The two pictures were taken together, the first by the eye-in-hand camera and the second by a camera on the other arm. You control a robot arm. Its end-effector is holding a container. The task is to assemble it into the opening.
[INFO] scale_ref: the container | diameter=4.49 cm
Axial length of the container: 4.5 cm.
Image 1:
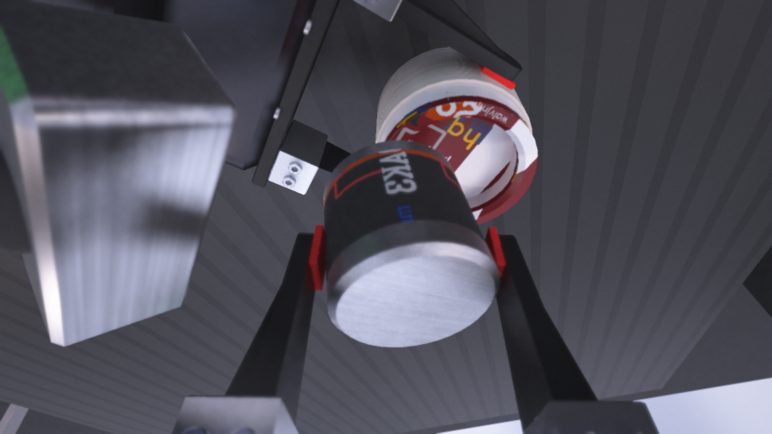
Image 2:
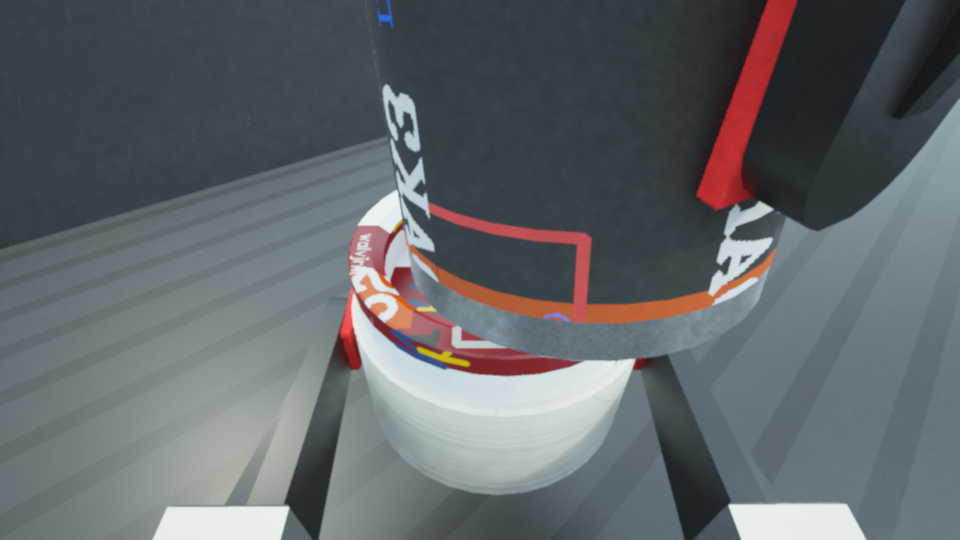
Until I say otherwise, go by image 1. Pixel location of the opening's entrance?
[456, 175]
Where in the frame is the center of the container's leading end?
[390, 194]
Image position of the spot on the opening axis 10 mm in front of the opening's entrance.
[459, 192]
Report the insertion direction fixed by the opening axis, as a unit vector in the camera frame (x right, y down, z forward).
[0.01, -0.70, 0.71]
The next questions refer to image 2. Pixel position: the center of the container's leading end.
[575, 256]
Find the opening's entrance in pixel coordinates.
[500, 239]
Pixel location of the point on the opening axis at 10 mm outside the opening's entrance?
[502, 195]
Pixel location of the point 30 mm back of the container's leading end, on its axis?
[589, 7]
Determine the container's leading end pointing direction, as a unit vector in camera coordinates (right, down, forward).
[0.06, 0.83, 0.55]
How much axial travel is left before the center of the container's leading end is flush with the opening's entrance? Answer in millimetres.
14.7 mm
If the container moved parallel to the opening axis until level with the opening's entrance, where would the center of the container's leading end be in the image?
[561, 327]
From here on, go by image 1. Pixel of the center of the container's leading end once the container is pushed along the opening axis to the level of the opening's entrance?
[390, 168]
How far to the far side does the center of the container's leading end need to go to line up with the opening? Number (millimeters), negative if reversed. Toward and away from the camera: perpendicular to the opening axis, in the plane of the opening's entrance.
6.8
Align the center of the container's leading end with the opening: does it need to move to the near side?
no
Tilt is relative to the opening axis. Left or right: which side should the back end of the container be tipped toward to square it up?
Left
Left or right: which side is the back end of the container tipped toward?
Right
